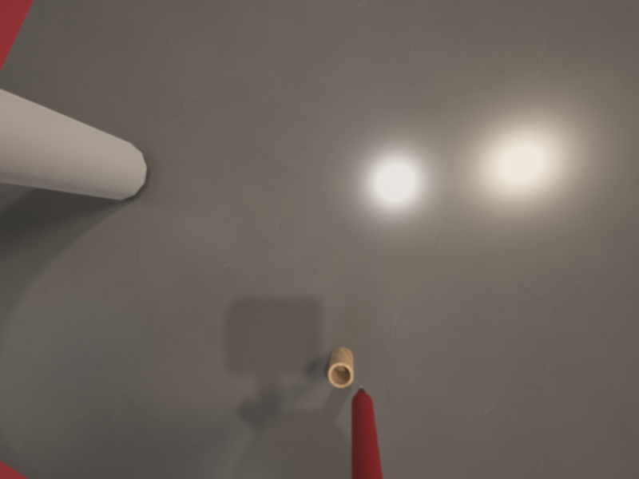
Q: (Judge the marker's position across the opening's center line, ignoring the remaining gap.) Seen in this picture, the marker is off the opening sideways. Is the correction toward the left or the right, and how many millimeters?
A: Toward the left, 13.8 mm
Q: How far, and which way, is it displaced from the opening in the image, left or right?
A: 13.8 mm right
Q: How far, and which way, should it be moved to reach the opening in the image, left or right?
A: 13.8 mm left
